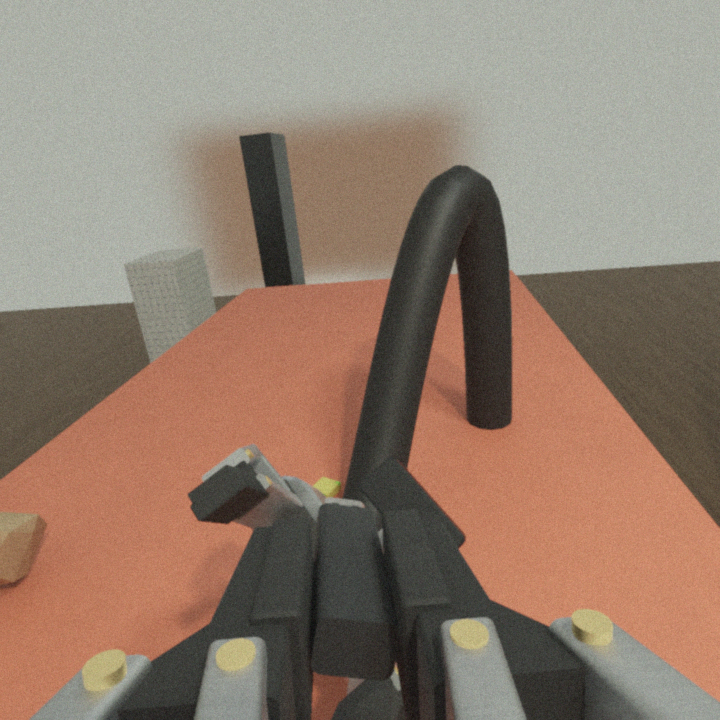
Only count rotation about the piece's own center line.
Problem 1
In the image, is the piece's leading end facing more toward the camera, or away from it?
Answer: Away
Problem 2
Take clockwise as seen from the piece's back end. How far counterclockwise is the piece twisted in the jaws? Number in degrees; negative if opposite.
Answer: -13
